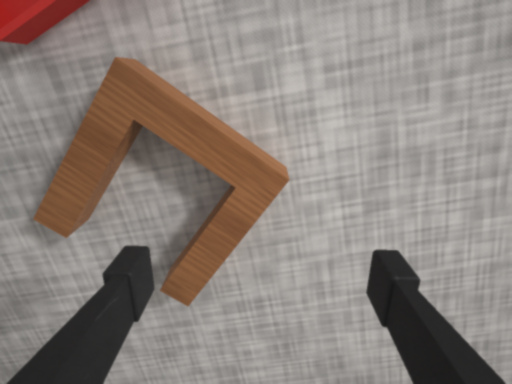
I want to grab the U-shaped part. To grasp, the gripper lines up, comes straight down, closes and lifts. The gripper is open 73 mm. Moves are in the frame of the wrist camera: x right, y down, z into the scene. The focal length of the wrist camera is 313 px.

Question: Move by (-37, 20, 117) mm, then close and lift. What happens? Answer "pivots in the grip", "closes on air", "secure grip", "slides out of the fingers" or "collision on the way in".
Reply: secure grip

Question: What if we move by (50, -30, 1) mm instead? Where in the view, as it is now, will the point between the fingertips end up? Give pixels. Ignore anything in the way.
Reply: (407, 180)
